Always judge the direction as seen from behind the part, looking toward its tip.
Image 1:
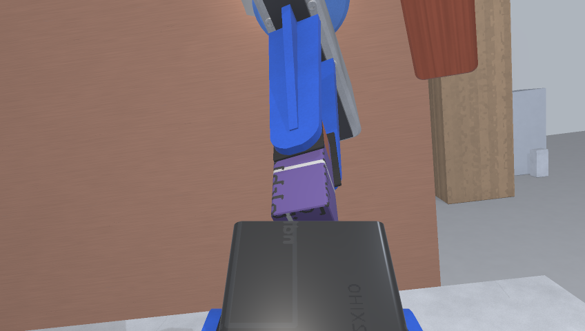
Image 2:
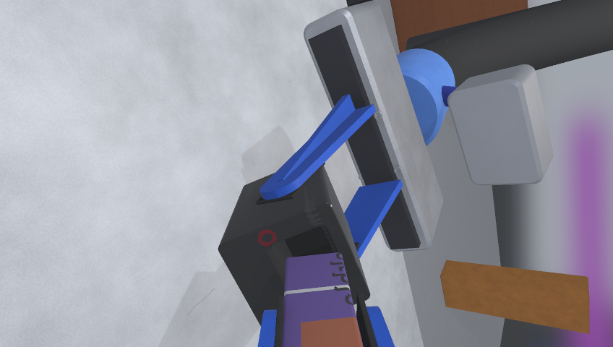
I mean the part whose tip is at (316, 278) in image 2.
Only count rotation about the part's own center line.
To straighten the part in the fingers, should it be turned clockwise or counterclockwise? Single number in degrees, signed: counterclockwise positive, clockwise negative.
-4.7
